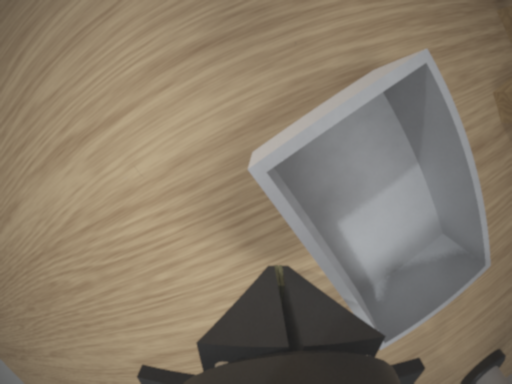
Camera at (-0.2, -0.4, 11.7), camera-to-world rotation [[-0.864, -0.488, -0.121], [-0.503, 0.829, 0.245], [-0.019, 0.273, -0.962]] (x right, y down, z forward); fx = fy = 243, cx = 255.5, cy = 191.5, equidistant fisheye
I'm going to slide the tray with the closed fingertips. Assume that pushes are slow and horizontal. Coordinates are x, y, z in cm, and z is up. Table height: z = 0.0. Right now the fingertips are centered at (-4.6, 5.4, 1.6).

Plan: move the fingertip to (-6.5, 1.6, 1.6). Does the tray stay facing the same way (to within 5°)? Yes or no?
Yes
